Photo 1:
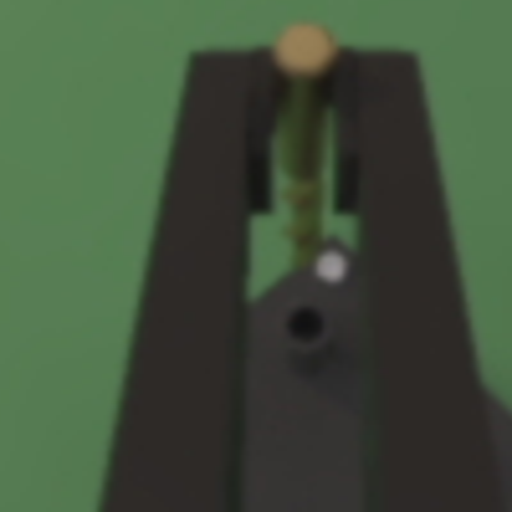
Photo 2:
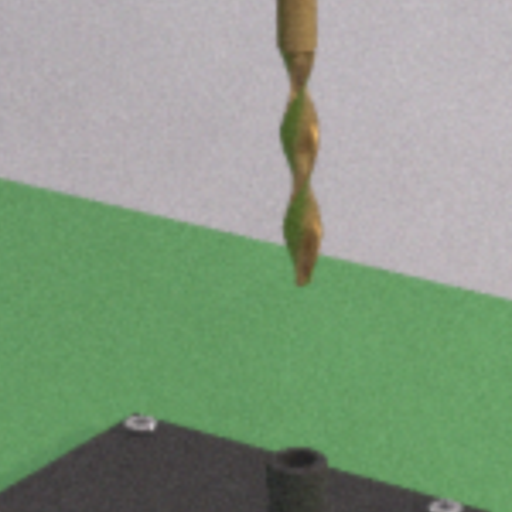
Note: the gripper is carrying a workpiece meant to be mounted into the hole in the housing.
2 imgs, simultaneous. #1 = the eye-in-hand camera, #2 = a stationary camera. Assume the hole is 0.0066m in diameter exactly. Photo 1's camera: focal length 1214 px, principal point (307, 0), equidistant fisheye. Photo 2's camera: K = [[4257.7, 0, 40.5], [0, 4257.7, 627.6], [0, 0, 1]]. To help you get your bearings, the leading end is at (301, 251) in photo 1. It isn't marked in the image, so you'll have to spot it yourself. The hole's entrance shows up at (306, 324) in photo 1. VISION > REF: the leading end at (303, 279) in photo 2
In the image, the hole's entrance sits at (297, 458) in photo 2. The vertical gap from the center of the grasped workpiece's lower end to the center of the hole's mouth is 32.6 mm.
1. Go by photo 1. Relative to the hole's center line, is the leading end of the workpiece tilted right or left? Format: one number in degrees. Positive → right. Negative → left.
0

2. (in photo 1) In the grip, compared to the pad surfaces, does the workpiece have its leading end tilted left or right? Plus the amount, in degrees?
0 degrees

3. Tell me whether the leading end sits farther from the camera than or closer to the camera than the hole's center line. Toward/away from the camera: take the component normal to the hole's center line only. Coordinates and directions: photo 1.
farther

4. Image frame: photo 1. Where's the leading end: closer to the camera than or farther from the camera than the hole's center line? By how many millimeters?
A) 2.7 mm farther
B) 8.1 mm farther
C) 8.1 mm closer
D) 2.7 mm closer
A

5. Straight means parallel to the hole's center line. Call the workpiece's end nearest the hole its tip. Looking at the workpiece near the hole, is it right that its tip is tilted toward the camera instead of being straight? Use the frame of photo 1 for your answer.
No

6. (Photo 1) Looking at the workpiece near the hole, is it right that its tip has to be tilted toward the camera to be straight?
Yes
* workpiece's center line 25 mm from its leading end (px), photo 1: (302, 196)
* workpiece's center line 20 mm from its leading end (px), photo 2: (300, 160)
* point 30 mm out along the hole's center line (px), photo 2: (294, 289)
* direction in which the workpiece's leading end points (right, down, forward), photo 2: [0.05, 0.90, 0.43]
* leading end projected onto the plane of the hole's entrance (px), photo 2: (305, 464)
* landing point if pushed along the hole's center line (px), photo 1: (301, 310)
